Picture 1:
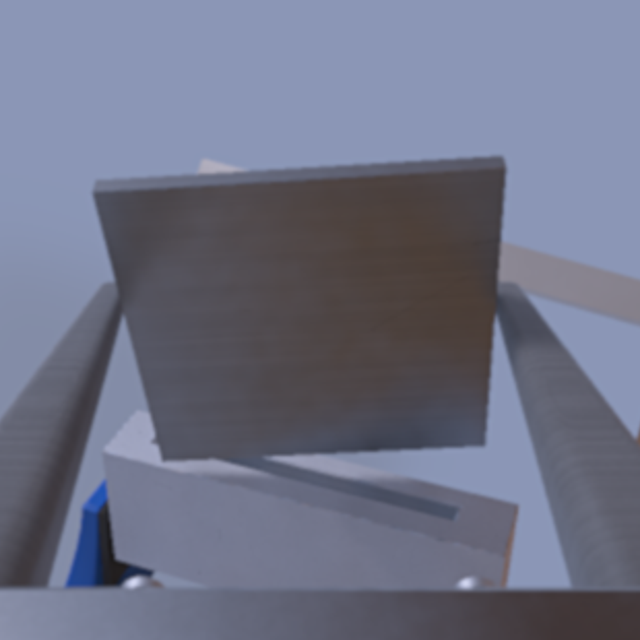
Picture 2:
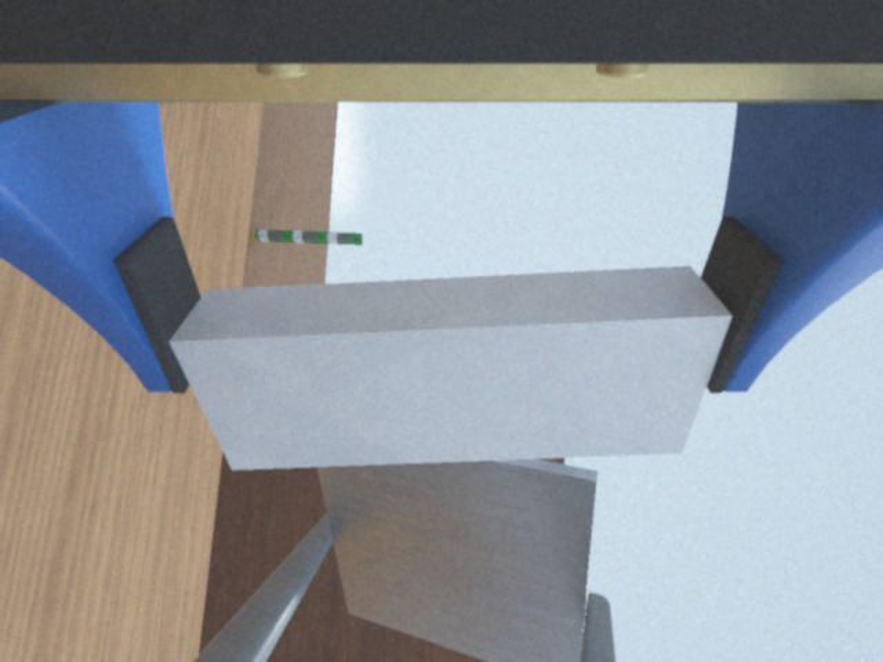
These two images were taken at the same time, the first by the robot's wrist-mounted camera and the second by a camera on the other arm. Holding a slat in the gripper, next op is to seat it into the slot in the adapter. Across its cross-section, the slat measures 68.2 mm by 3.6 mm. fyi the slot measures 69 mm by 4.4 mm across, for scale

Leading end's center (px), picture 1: (322, 448)
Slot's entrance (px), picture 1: (299, 472)
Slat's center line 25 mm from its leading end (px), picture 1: (315, 365)
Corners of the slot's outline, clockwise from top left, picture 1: (161, 430), (459, 505), (454, 519), (152, 442)
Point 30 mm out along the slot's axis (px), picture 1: (300, 357)
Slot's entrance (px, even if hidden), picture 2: (459, 429)
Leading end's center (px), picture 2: (439, 445)
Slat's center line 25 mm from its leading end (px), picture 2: (445, 527)
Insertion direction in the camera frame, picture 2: [-0.06, -0.80, -0.59]
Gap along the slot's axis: 6.8 mm
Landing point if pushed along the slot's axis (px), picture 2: (437, 424)
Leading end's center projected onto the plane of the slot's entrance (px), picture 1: (322, 473)
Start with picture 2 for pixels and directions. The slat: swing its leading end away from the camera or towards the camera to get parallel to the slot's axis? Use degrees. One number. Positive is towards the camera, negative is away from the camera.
12
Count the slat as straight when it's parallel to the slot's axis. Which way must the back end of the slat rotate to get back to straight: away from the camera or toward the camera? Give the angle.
Away from the camera, 12°
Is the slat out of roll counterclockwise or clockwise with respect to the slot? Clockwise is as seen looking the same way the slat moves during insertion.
Counterclockwise
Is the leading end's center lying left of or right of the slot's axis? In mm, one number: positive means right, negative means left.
-4.5
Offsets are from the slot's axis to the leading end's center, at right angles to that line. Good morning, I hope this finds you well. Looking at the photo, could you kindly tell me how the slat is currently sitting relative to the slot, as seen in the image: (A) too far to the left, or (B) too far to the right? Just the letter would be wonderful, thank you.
A
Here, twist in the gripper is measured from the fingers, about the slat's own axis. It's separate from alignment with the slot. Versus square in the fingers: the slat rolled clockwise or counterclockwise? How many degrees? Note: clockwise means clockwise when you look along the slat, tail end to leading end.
0 deg
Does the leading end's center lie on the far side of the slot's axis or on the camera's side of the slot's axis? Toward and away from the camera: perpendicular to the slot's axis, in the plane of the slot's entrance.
Far side
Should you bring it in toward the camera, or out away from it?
In toward the camera
